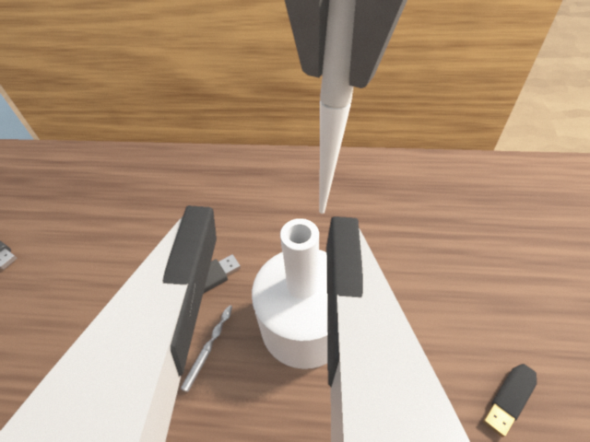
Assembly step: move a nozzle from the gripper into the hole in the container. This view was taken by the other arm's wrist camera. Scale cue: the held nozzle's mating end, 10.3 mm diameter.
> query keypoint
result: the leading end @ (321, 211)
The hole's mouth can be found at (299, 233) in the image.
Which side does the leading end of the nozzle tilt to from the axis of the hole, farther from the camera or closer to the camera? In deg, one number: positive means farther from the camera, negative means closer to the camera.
-11

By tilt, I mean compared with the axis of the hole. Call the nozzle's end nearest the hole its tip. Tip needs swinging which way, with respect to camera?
Away from the camera.

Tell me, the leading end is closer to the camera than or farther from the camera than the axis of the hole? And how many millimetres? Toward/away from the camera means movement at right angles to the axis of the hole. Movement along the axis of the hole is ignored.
5.1 mm closer

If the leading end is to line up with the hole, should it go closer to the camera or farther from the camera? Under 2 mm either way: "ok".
farther

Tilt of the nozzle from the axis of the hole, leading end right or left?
left

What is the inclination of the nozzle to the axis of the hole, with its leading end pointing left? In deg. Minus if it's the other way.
5

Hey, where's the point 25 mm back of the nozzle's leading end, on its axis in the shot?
(328, 161)

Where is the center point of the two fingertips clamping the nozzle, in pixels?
(337, 77)

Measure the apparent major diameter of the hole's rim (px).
25

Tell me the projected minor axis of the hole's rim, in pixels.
20

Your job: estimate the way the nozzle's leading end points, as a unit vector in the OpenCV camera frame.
[-0.05, 0.75, 0.66]

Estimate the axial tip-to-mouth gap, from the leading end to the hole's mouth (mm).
22.3

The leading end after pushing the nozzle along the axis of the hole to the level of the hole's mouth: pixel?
(321, 241)
